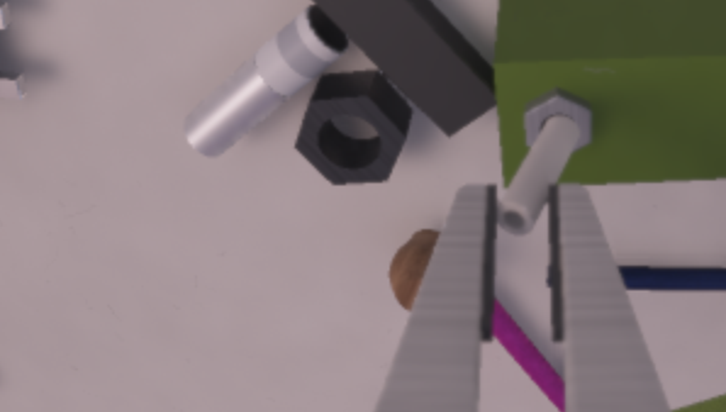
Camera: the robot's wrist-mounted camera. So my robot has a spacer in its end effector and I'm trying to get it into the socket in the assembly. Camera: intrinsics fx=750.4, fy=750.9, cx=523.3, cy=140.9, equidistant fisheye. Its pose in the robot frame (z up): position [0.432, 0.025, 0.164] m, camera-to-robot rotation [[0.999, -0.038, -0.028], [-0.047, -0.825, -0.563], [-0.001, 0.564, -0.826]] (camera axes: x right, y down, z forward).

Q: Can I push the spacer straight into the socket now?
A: Not yet. Swing the spacer's back end 19° right, pivoting on its tip. Shift the spacer 0.0007 m left and 0.0054 m farther from the camera. Then slide it straight in.

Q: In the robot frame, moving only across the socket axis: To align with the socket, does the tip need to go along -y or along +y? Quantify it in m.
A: 0.0054 m -y

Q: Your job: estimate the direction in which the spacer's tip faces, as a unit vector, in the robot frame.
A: [0.32, -0.02, -0.95]

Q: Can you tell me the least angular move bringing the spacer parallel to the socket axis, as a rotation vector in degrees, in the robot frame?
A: [1, 19, 0]

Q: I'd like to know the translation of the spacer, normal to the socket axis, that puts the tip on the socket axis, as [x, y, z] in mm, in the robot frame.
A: [-0.5, -5.4, 0.0]

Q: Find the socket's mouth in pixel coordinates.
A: (558, 129)

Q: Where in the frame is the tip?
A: (562, 130)

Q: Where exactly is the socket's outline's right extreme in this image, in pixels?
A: (577, 128)

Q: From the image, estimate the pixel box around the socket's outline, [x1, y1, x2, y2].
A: [540, 113, 576, 144]

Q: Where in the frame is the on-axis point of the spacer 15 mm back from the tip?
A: (537, 176)

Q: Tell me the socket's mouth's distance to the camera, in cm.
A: 15.0 cm

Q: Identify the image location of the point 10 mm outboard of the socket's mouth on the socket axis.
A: (560, 158)

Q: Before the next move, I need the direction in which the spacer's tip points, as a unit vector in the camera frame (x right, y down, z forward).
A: [0.32, -0.53, 0.78]

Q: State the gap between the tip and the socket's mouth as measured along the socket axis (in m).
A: 0.0088

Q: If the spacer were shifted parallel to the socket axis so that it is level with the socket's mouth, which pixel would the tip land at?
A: (560, 106)

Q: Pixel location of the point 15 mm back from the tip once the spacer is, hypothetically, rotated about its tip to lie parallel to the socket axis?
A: (566, 179)
